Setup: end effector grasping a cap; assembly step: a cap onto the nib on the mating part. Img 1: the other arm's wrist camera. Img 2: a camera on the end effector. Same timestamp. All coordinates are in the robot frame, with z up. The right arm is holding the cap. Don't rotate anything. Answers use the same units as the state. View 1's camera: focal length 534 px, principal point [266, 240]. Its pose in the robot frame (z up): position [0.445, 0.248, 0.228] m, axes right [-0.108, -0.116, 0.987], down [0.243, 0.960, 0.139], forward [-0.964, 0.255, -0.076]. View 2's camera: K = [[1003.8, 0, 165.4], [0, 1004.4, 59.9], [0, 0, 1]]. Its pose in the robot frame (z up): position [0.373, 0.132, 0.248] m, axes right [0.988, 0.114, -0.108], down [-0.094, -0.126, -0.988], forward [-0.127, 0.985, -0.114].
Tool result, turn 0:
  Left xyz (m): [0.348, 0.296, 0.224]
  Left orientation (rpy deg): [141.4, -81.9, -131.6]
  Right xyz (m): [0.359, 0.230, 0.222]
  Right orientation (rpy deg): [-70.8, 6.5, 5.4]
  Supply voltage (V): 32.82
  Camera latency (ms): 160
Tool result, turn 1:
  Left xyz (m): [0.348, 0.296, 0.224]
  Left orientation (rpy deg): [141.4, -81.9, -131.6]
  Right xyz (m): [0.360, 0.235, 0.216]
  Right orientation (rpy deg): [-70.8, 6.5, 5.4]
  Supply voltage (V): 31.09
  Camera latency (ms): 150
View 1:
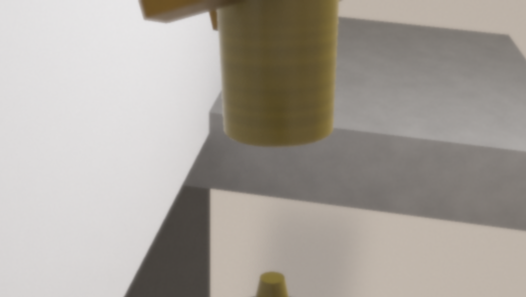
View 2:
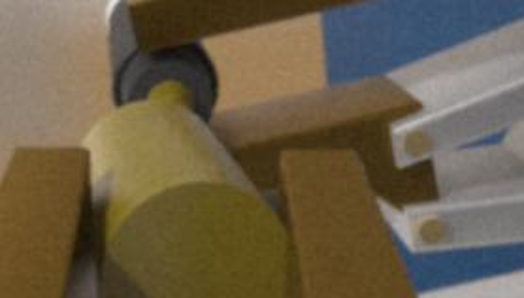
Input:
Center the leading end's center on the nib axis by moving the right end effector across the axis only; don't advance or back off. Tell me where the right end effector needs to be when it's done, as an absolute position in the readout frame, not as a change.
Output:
[0.365, 0.236, 0.216]
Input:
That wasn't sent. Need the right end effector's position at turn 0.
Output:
[0.359, 0.230, 0.222]
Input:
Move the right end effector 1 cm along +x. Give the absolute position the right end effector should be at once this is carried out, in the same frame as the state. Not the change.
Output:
[0.370, 0.235, 0.216]
